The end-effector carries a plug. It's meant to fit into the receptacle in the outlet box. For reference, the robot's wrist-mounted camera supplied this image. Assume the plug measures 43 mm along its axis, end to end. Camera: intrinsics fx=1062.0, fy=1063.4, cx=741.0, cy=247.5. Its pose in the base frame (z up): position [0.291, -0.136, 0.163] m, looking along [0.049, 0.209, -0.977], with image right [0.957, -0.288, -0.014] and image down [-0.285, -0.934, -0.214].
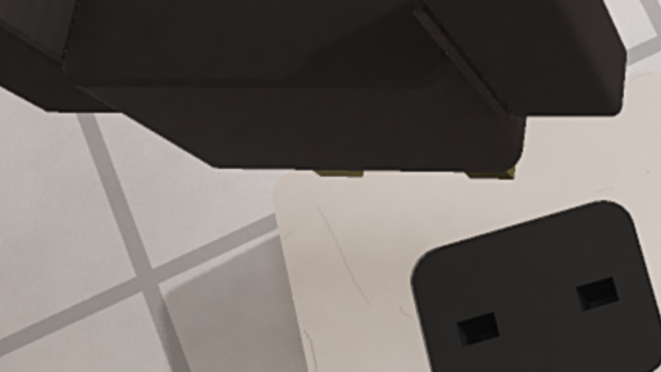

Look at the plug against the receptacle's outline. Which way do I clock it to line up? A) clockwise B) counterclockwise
B
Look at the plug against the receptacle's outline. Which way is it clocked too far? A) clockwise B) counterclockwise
A
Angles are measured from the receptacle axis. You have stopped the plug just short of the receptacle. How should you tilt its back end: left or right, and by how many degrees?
Right, 5°
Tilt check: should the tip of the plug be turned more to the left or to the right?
left
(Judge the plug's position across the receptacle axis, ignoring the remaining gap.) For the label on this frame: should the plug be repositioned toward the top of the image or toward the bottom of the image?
Bottom
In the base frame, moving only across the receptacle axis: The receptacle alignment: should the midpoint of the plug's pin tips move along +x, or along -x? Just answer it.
+x
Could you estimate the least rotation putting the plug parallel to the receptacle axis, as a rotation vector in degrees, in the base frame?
[5, 4, 0]
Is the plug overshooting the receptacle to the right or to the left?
left
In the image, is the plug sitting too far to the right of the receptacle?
No
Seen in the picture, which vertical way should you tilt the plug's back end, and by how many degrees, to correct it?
Down, 4°
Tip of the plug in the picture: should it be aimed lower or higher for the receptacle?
higher
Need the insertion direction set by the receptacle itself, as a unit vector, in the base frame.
[0.00, 0.00, -1.00]
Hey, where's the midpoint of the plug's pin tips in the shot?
(419, 165)
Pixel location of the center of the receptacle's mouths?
(537, 311)
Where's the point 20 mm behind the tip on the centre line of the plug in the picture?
(355, 109)
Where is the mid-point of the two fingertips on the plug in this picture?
(331, 83)
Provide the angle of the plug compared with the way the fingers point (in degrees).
0
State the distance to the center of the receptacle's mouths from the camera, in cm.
19.3 cm
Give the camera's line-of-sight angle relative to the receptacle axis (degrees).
15
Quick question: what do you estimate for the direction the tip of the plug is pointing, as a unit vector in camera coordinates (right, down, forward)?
[0.10, 0.27, 0.96]
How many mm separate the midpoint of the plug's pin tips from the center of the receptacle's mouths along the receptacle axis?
Can't tell exactly from nearly end-on: about 27 to 47 mm. A look from the side would help.
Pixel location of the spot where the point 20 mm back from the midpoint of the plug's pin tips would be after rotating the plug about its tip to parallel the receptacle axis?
(369, 118)
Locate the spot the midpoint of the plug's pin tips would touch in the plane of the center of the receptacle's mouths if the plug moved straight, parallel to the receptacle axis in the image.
(494, 235)
